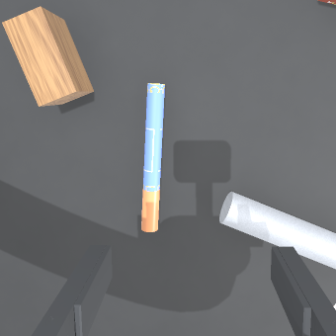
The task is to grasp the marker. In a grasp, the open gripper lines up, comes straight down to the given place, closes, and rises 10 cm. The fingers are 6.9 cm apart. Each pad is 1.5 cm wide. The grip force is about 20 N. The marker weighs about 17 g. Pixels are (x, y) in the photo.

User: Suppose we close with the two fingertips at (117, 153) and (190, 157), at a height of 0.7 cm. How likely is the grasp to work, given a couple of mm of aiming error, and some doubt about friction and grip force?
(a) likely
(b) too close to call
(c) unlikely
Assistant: a
